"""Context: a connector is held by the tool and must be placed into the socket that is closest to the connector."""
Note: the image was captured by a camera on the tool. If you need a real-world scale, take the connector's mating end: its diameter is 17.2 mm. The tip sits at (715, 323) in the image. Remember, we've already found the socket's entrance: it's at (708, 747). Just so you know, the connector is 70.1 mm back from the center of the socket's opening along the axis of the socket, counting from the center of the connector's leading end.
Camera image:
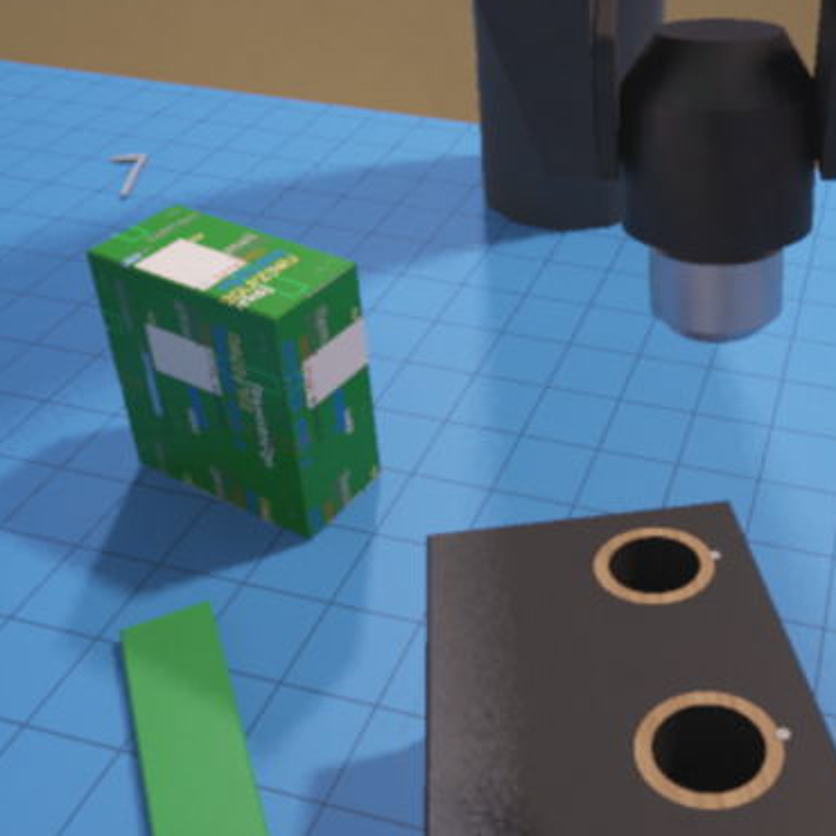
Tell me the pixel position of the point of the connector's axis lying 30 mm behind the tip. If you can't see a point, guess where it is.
(718, 97)
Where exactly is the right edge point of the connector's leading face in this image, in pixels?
(761, 323)
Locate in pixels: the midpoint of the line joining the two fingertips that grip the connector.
(717, 150)
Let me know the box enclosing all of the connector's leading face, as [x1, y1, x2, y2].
[669, 304, 761, 343]
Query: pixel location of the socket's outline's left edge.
(650, 744)
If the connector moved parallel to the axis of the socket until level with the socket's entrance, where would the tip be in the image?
(708, 747)
